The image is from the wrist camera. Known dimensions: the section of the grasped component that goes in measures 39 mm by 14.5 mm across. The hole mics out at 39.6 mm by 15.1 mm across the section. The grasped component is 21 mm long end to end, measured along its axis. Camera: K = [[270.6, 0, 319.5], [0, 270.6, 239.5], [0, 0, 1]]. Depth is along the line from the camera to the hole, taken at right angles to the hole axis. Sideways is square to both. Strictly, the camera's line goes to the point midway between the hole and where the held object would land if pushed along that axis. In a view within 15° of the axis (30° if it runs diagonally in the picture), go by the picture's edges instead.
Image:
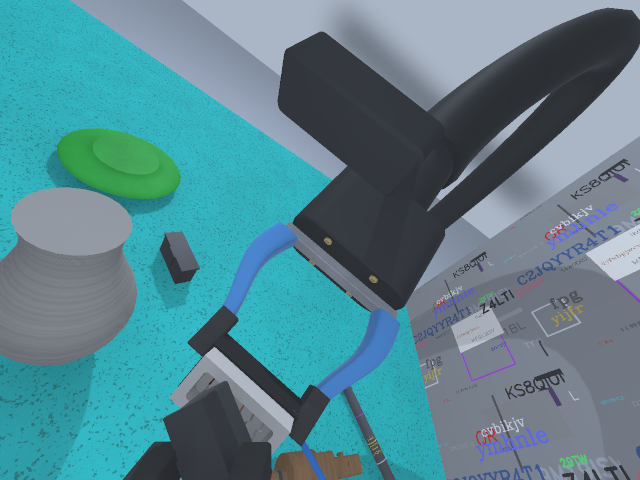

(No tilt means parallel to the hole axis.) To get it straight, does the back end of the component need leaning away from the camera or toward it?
Away from the camera
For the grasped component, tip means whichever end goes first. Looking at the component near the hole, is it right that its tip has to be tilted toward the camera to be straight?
Yes
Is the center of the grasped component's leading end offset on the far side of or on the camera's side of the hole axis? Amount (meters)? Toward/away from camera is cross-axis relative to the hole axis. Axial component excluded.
far side, 0.0021 m
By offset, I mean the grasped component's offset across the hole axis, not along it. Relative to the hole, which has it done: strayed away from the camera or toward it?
away
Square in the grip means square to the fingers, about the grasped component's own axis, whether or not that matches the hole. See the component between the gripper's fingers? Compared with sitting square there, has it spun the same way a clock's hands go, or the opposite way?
It has spun the opposite way to a clock's hands, by 26.4°.
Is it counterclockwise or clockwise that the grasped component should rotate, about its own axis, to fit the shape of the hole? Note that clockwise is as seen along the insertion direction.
counterclockwise
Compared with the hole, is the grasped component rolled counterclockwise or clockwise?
clockwise
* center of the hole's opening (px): [228, 414]
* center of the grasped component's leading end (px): [230, 432]
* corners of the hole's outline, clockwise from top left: [206, 370], [274, 433], [252, 459], [184, 396]
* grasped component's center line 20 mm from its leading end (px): [205, 466]
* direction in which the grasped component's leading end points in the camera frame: [0.10, 0.13, 0.99]
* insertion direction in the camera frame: [0.06, 0.02, 1.00]
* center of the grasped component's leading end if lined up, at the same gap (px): [224, 422]
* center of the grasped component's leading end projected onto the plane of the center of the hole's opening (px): [234, 424]
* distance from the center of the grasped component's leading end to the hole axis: 0.0049 m
